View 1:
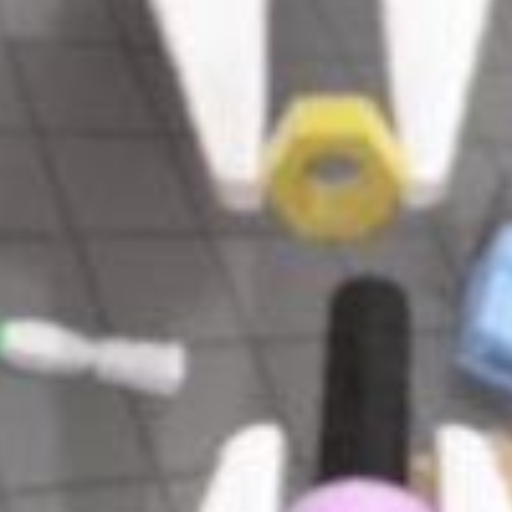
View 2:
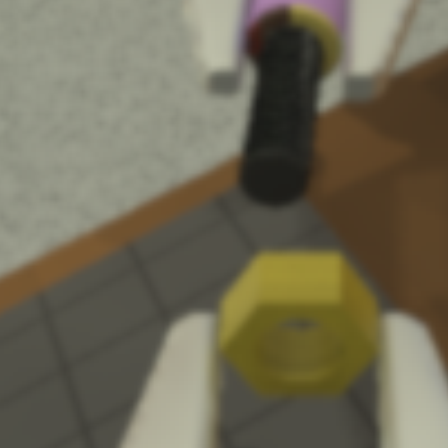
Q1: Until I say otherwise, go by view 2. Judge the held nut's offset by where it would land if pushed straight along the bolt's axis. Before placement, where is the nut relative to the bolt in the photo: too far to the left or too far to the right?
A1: It's too far to the right.
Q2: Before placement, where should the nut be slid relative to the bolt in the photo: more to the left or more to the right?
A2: It should be slid more to the left.
